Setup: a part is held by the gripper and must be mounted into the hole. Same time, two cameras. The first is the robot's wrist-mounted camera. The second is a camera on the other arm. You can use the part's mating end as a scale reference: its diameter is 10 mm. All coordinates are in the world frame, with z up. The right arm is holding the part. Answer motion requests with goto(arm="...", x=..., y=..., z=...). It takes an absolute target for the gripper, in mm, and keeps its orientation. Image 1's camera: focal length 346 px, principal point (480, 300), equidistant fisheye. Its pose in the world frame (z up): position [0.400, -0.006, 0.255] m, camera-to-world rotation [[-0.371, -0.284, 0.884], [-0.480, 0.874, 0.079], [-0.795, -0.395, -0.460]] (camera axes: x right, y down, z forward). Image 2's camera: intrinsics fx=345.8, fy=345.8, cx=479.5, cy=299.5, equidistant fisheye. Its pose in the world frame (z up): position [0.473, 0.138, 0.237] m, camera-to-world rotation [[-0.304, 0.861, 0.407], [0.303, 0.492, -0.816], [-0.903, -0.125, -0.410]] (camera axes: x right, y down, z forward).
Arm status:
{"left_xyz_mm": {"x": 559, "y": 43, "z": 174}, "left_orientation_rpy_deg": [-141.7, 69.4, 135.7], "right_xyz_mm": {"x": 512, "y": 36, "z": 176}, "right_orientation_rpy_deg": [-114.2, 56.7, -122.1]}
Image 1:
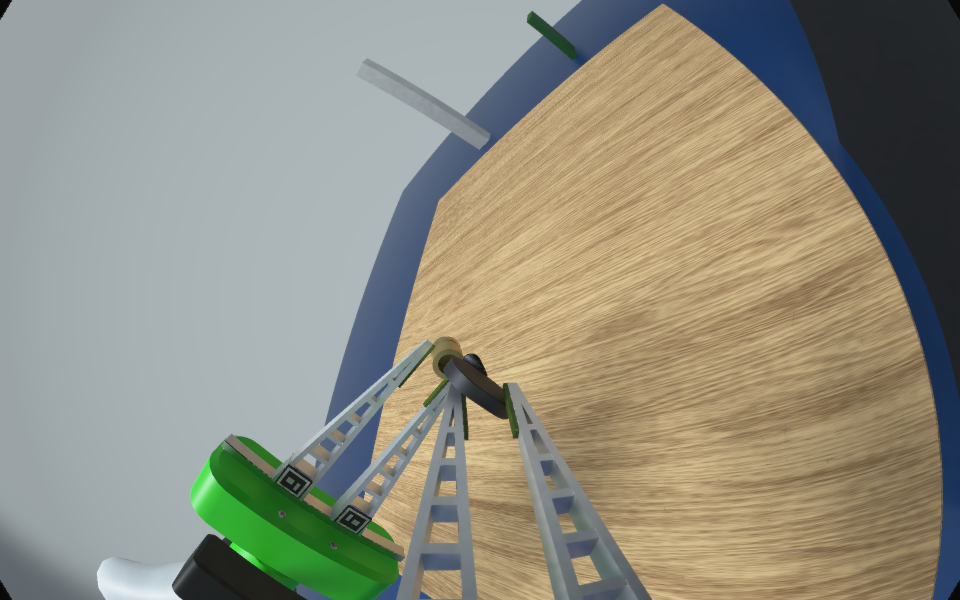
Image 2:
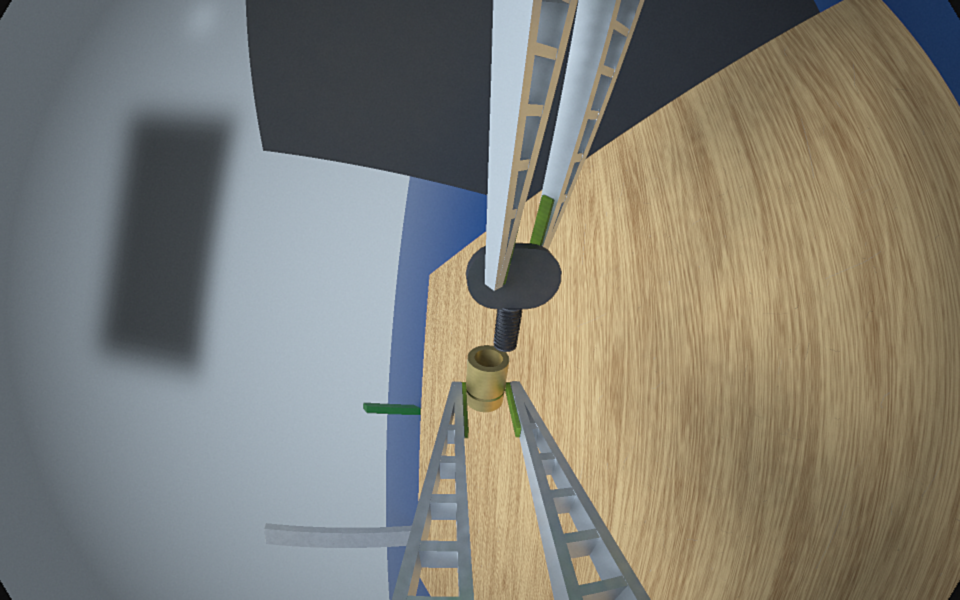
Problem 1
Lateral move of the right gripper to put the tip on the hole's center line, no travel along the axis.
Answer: goto(arm="right", x=514, y=42, z=185)
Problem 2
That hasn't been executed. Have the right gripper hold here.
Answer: goto(arm="right", x=512, y=36, z=176)
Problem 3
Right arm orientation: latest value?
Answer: [-114.2, 56.7, -122.1]
